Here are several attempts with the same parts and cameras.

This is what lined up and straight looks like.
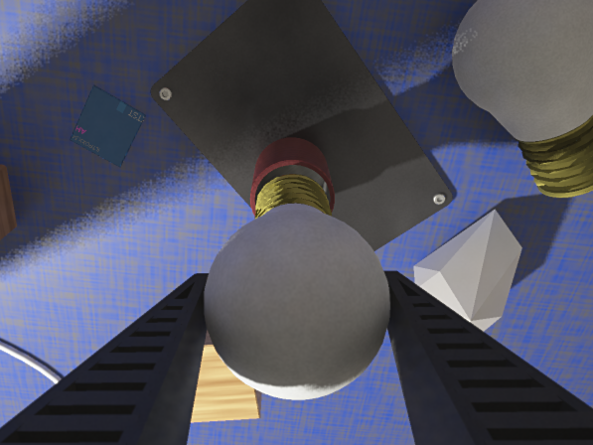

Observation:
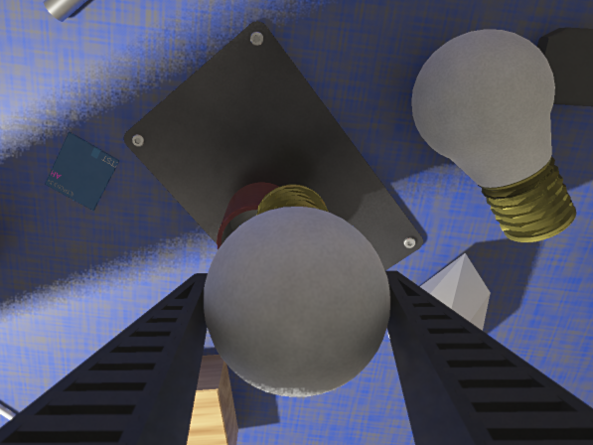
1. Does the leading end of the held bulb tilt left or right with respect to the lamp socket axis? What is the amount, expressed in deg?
0°

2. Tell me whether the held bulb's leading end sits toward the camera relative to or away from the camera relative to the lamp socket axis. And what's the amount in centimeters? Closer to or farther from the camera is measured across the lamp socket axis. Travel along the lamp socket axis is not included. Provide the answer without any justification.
toward, 1.2 cm

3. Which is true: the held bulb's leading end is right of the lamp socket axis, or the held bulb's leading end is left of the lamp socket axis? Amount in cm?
right, 1.2 cm

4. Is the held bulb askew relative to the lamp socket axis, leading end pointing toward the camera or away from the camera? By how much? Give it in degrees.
0°

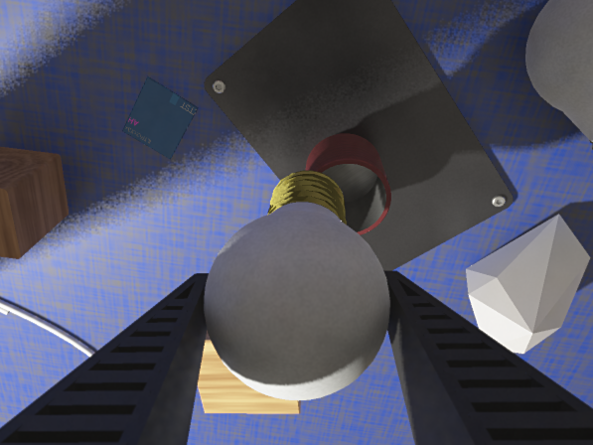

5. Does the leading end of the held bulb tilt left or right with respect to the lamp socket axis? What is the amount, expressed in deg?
right, 1°

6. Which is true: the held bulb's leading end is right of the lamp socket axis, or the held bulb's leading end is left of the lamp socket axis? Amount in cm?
left, 1.3 cm

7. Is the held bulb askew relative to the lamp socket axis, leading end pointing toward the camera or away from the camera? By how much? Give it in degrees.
0°

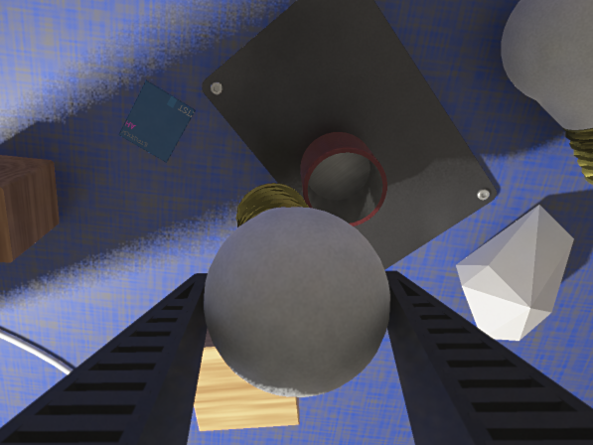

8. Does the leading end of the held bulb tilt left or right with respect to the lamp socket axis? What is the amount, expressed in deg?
left, 8°

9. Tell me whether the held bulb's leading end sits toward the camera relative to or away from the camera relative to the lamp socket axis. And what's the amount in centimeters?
away, 0.3 cm

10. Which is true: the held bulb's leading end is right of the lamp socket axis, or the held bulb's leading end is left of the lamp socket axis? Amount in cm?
left, 2.7 cm

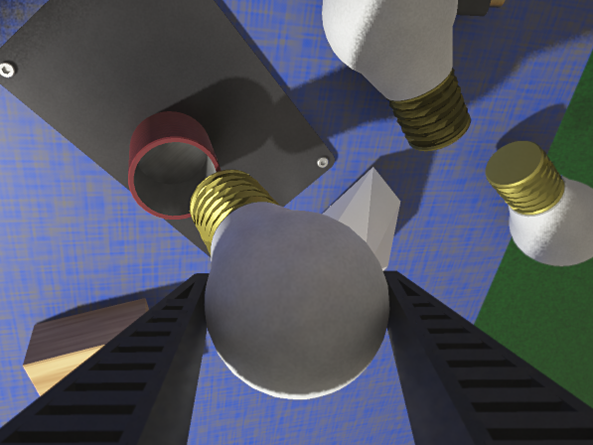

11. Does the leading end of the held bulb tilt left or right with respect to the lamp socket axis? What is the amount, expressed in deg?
left, 9°

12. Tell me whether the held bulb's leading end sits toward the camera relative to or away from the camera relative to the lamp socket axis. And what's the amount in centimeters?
away, 0.9 cm

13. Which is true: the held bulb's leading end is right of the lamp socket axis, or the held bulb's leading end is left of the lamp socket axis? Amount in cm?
right, 1.4 cm

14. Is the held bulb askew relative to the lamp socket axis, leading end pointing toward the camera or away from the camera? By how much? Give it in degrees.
toward, 2°

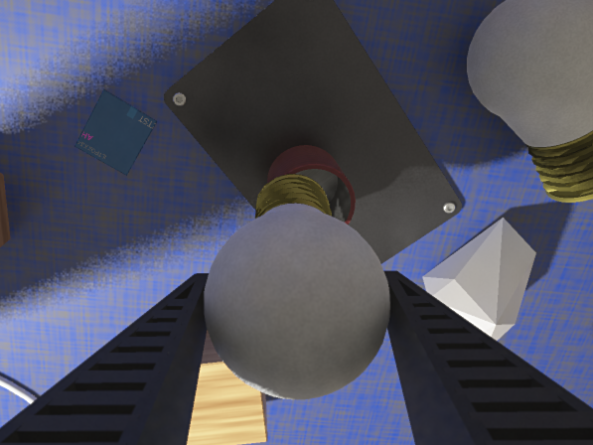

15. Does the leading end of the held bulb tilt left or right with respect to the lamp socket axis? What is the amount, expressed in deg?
right, 5°

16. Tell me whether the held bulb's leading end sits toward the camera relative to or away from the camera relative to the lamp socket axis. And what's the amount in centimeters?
toward, 0.3 cm

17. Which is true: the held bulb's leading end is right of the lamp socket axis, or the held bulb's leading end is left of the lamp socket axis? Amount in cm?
left, 0.7 cm

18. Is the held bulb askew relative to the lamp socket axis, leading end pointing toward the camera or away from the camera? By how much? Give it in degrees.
toward, 3°

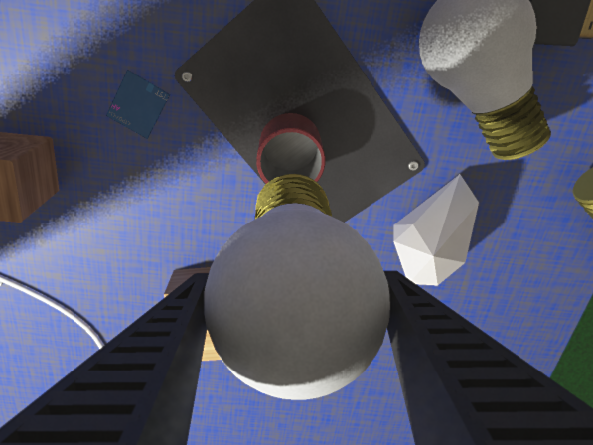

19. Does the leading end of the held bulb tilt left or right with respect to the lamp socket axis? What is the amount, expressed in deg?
0°

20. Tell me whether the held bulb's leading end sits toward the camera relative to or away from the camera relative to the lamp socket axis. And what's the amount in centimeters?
0.0 cm

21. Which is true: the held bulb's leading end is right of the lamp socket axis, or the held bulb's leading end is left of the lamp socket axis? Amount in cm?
0.0 cm

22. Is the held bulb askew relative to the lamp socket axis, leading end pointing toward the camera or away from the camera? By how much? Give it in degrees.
0°

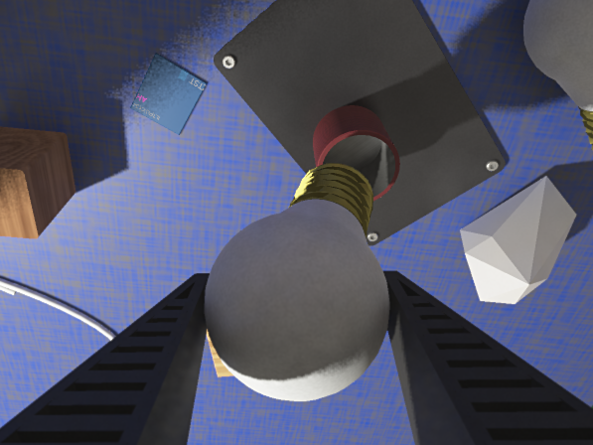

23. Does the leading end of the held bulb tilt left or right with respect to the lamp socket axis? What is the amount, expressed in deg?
right, 16°

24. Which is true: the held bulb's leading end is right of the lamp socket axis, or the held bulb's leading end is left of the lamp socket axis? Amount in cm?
left, 1.0 cm
